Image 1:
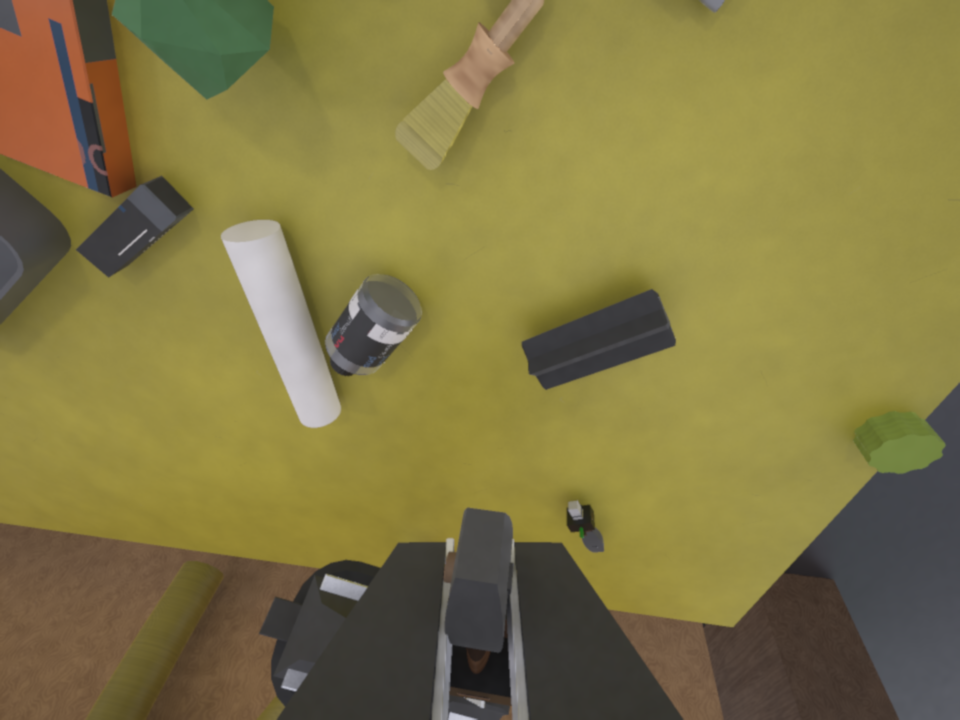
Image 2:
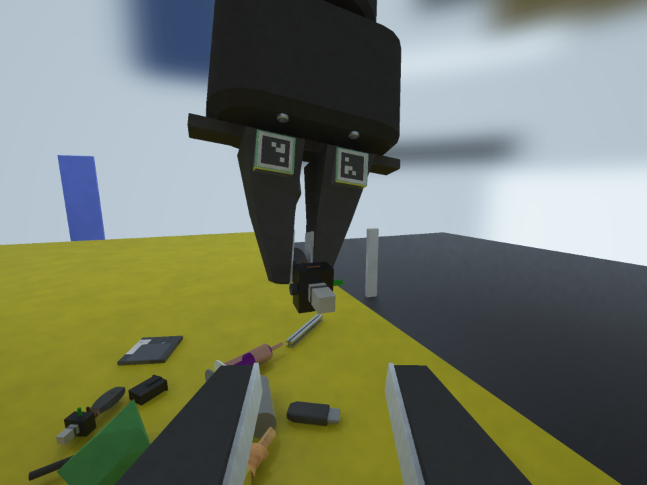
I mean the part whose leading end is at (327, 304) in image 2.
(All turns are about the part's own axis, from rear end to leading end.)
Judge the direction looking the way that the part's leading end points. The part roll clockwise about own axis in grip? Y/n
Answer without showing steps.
yes
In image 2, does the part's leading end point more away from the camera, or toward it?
toward
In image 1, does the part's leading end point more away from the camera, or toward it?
away
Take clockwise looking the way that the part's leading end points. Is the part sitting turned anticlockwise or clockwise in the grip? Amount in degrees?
8° clockwise
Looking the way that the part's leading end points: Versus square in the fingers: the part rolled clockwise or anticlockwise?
clockwise
